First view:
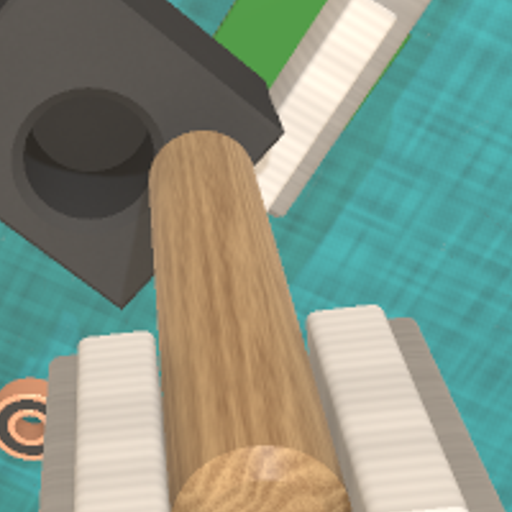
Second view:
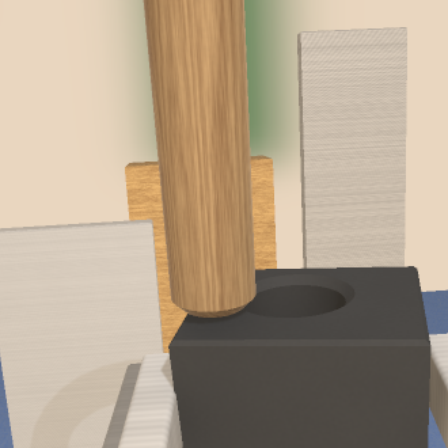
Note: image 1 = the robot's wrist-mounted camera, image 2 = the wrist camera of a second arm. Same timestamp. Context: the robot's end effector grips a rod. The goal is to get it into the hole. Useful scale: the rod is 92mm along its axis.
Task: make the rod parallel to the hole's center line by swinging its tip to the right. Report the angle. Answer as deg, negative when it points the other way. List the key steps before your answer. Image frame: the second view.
Tip at [214, 304]
30 mm back along its center line: [202, 135]
If it were straight, that would be at [197, 134]
The difference has a component of 5.6 px to the right
At about 6.13 px/mm, that's 5.6 / 6.13 = 0.9 mm
Its back end leans asin(0.9 / 30) = 2° that way, so its tip points to the left
=> 2
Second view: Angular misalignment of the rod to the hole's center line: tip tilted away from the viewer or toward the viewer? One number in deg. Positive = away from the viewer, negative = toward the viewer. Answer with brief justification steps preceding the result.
Tip at [214, 304]
30 mm back along its center line: [202, 135]
If it were straight, that would be at [197, 134]
The difference has a component of 0.8 px toward the viewer
At about 0.98 px/mm, that's 0.8 / 0.98 = 0.8 mm
Its back end leans asin(0.8 / 30) = 2° that way, so its tip points away from the viewer
=> 2
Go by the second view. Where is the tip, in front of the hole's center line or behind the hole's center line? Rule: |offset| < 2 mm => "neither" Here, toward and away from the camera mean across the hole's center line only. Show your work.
The second view: tip at [214, 304], hole at [294, 294]
The first view: tip at [201, 177], hole at [89, 162]
Let g be the gap along the axis, d the offset away from the second view's camera, and s the offset to the right in the second view
s ≈ -14.9 mm
In the second view it looks -1.1 mm out along the axis: 0.93 g + 0.36 d + 0.02 s = -1.1
In the first view it looks 1.8 mm out along the axis: 0.35 g + 0.83 d - 0.45 s = 1.8
Solving: g = 1.7 mm, d = -6.6 mm
=> In front
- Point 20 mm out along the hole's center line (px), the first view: [88, 215]
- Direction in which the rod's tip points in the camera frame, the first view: [0.01, -0.37, 0.93]
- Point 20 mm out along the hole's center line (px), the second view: [289, 189]
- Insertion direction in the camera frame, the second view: [0.07, 0.92, 0.39]
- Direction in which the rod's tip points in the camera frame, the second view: [0.04, 0.91, 0.42]
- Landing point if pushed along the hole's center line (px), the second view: [214, 313]
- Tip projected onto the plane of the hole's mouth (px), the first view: [200, 173]
